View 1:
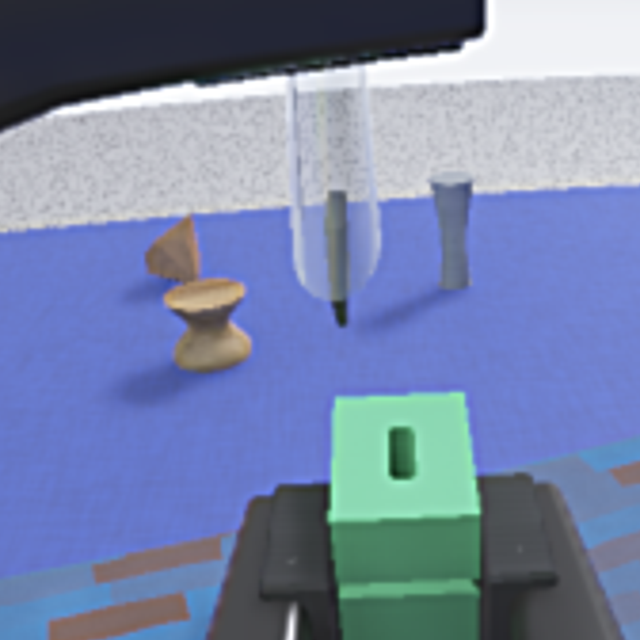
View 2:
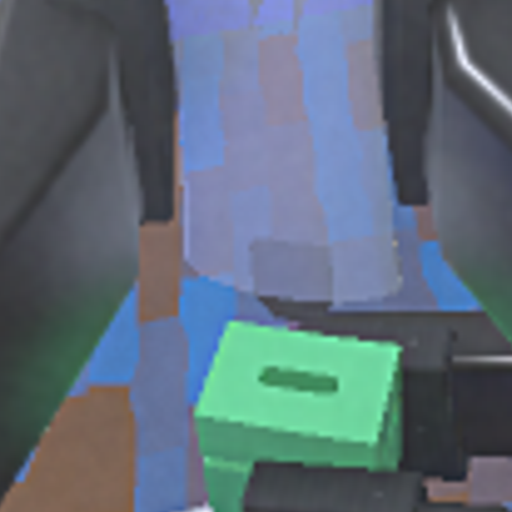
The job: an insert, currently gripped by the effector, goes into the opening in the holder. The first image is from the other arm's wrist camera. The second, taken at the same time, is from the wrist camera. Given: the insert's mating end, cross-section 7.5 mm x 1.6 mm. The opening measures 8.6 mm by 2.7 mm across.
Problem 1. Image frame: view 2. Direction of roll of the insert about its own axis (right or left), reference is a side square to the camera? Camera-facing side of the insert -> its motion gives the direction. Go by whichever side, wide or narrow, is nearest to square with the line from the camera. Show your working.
Across its tip, its midline runs from (274, 314) to (316, 321)
Square to the camera, that would run from (274, 319) to (317, 316)
So it's rolled about 17° left
Final answer: left
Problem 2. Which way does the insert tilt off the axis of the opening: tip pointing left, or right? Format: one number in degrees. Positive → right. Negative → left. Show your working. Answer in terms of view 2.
Tip at (295, 317)
30 mm back along its center line: (277, 89)
If it were straight, that would be at (279, 89)
The difference has a component of 1.8 px left
At about 11.97 px/mm, that's 1.8 / 11.97 = 0.2 mm
Its tail end leans asin(0.2 / 30) = 0° that way
Final answer: 0
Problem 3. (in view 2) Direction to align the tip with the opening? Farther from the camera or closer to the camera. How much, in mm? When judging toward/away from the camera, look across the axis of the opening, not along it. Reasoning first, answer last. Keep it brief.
View 2: tip at (295, 317), opening at (299, 380)
View 1: tip at (342, 314), opening at (401, 452)
Let g be the gap along the axis, d the offset away from view 2's camera, and s the offset to the right in view 2
s ≈ 0.1 mm
In view 2 it looks 6.2 mm out along the axis: 0.6 g + 0.8 d = 6.2
In view 1 it looks -4.6 mm across the axis (right is positive): 0.96 d + 0.29 s = -4.6
Solving: g = 16.8 mm, d = -4.8 mm
Final answer: farther, 4.8 mm
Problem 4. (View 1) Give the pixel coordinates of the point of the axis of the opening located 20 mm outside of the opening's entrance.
(393, 271)
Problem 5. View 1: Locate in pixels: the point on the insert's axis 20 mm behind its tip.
(327, 98)
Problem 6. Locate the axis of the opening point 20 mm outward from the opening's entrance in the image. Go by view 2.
(289, 259)
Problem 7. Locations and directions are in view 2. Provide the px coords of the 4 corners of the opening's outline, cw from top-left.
(263, 365), (340, 377), (335, 396), (257, 383)
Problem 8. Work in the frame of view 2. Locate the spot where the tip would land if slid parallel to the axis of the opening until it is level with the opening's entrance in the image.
(303, 416)
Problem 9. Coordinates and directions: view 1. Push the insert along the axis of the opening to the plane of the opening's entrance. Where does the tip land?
(354, 464)
